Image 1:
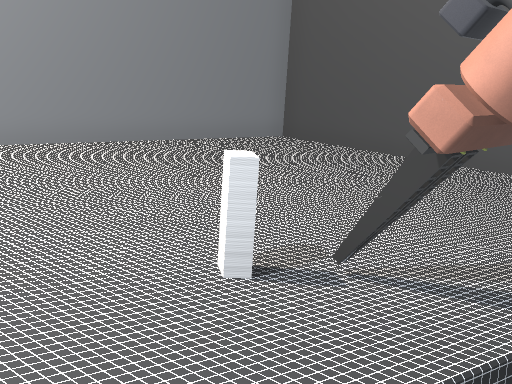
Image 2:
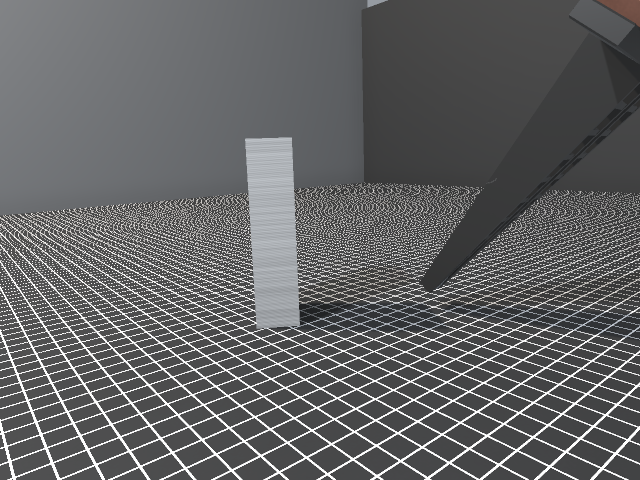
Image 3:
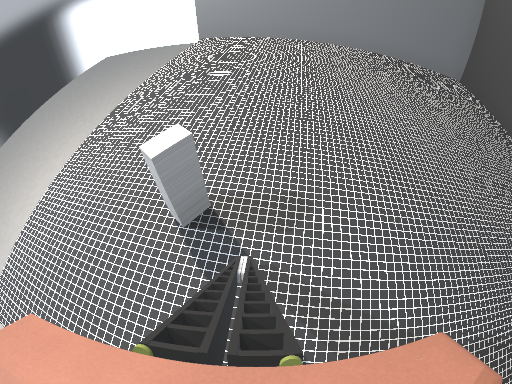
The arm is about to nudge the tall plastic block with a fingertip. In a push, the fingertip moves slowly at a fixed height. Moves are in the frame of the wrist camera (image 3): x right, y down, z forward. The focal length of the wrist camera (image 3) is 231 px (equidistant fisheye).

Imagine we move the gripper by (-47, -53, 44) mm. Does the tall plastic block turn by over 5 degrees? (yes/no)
yes

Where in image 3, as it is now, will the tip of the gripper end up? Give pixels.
(195, 188)

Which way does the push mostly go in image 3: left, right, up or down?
up

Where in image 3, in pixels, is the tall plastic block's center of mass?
(179, 180)

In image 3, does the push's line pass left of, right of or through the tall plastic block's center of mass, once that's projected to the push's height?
Right of it
